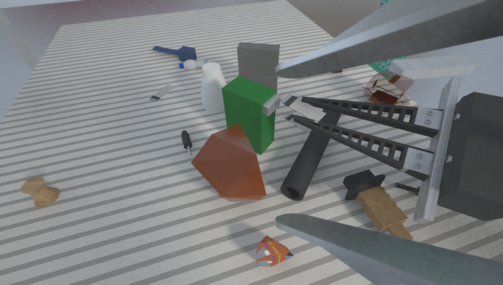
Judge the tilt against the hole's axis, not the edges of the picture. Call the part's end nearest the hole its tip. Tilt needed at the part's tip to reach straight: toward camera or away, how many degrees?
Toward, 9°
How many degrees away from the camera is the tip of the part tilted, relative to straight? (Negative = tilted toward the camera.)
9°
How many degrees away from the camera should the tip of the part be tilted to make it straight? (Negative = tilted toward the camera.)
-9°
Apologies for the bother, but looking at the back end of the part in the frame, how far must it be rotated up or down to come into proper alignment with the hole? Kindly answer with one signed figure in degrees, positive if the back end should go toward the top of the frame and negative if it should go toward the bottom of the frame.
+7°
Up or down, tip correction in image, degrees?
Down 7°
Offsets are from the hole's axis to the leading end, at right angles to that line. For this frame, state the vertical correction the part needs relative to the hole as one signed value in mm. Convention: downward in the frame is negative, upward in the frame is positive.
-11.0 mm
